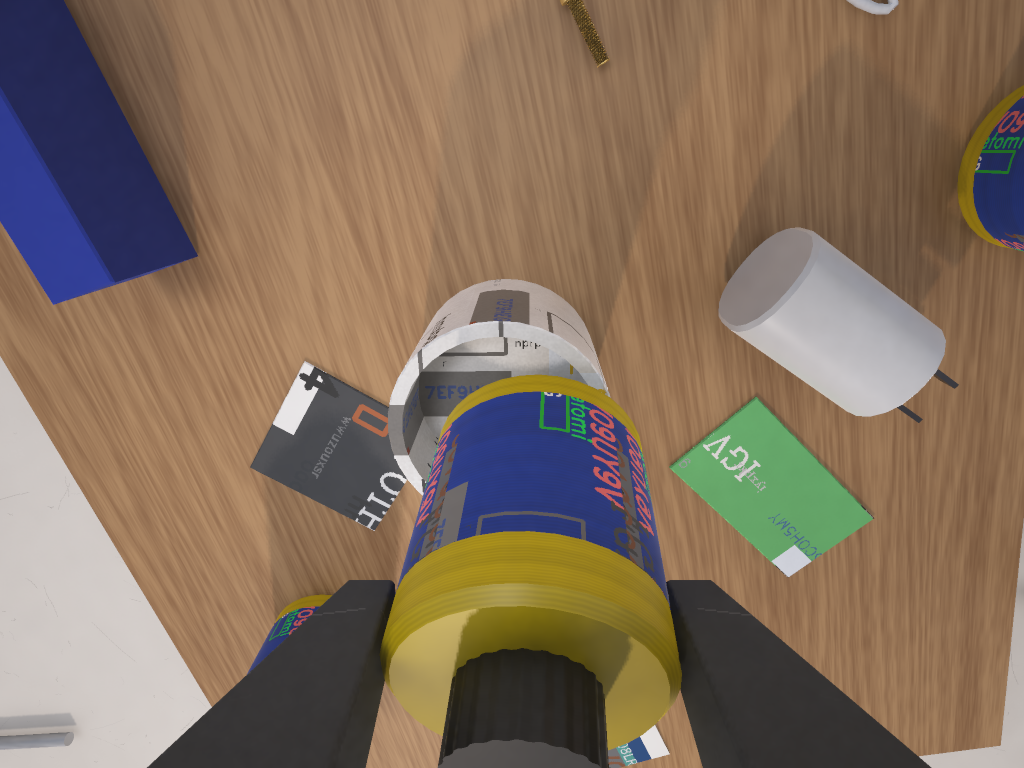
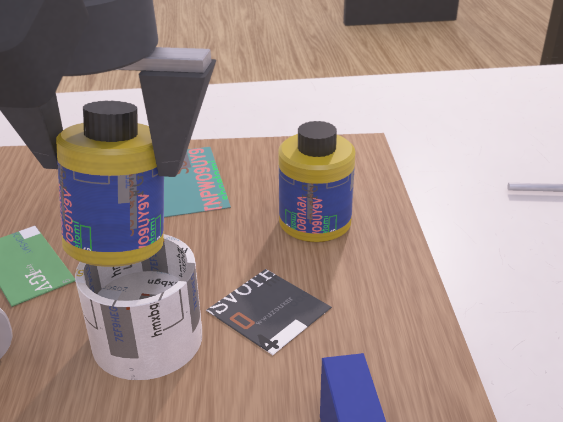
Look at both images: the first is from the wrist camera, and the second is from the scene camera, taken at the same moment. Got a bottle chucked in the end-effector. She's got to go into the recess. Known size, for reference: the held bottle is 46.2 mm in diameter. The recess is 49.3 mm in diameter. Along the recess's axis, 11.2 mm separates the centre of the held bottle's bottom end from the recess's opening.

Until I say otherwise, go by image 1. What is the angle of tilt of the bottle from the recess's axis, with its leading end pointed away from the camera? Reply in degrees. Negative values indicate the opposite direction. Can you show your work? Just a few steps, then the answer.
If it were straight, the bottle would be seen about 29° from end-on
It's seen about 41° from end-on
Its tail end leans 41 - 29 = 12° away from the camera, so its leading end points toward the camera
=> -12
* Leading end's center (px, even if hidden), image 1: [539, 454]
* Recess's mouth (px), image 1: [500, 431]
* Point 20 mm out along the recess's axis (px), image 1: [496, 473]
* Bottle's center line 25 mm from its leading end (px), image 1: [535, 538]
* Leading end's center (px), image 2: [113, 245]
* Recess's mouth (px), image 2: [135, 266]
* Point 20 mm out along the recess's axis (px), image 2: [130, 232]
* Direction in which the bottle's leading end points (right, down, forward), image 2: [-0.07, 0.92, 0.39]
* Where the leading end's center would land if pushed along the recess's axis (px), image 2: [117, 264]
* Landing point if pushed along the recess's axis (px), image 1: [538, 432]
